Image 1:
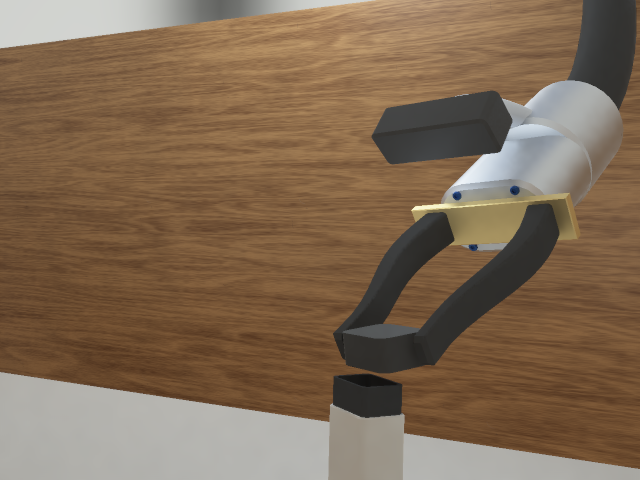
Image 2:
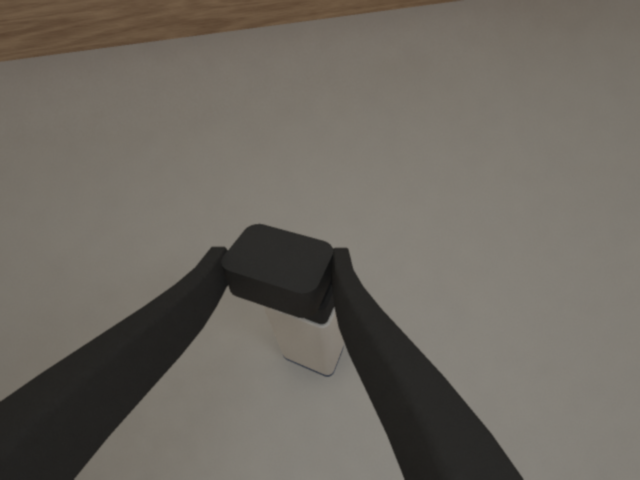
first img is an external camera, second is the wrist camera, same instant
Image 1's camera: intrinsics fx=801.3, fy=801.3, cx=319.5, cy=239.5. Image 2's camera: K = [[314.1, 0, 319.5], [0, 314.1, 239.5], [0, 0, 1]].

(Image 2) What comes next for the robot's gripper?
Swing the held component's back end 6° to the left and 5° toward the viewer, pivoting on its bottom. Twist it 3° clockwise, as seen from its back end. Move the held component 7.0 mm to the right and 3.7 mm away from the viewer. Then slide it straight on.
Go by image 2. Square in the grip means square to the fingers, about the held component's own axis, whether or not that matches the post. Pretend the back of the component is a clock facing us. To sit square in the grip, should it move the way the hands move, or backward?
It should move backward, 21°.
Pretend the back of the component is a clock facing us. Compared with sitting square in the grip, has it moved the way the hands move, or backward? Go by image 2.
It has moved the way the hands move, 21°.
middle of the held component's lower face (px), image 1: x=385, y=364
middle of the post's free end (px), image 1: x=367, y=380
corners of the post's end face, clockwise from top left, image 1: x=331, y=375, x=369, y=373, x=405, y=385, x=364, y=388
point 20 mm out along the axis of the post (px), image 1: x=368, y=334
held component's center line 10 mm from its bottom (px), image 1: x=383, y=341
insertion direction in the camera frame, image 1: [-0.02, 1.00, 0.01]
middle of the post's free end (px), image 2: x=299, y=279
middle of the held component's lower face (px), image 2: x=281, y=281
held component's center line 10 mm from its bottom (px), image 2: x=279, y=263
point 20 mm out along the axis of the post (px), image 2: x=293, y=248
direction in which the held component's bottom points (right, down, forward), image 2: [-0.02, 0.71, 0.70]
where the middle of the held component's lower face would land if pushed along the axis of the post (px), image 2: x=284, y=291
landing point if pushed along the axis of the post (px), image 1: x=385, y=380
